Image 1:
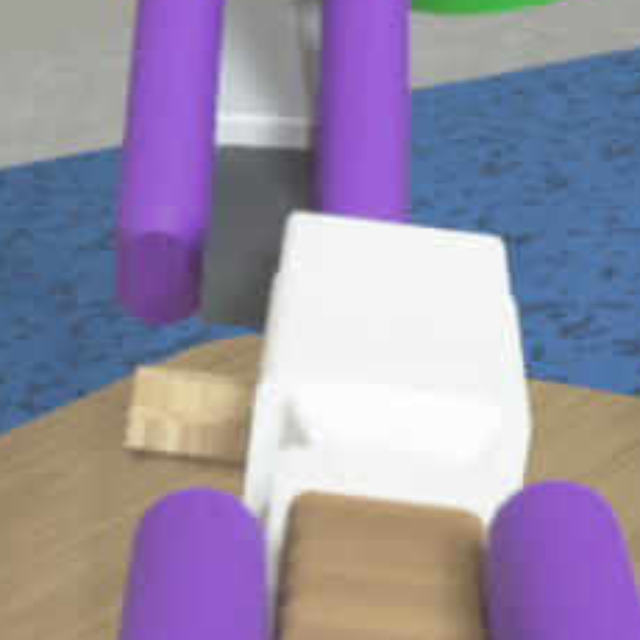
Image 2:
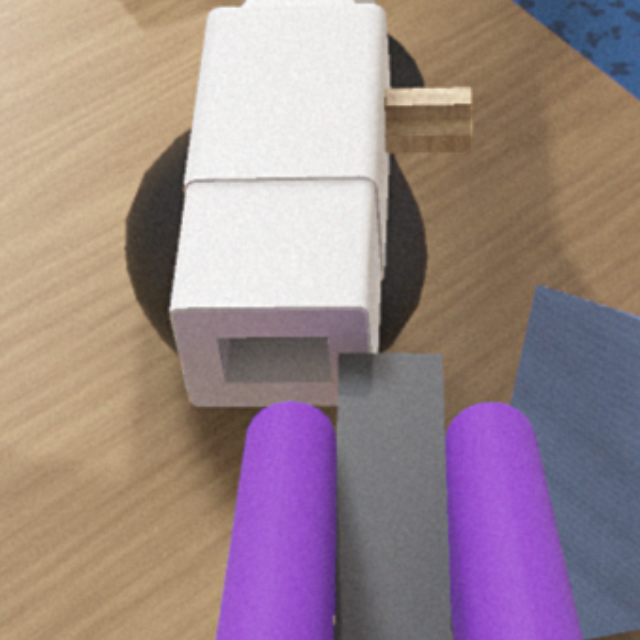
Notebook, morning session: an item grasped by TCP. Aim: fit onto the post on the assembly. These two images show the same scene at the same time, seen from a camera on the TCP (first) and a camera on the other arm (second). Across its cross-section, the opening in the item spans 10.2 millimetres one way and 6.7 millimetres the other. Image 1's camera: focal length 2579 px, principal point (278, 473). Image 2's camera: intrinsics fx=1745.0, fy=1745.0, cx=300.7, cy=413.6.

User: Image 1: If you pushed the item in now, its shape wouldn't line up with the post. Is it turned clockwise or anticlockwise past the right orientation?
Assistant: It's turned clockwise past it.
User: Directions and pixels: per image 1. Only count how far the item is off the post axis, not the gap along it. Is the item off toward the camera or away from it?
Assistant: away
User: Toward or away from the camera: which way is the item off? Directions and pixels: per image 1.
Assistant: Away from the camera
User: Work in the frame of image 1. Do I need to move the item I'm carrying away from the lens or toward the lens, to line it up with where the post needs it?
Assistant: I need to move it toward the lens.
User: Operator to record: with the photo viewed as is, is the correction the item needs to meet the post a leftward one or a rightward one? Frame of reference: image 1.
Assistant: Leftward
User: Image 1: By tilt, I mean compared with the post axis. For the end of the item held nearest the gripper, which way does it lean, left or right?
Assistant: left
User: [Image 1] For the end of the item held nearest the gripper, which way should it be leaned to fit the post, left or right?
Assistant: right
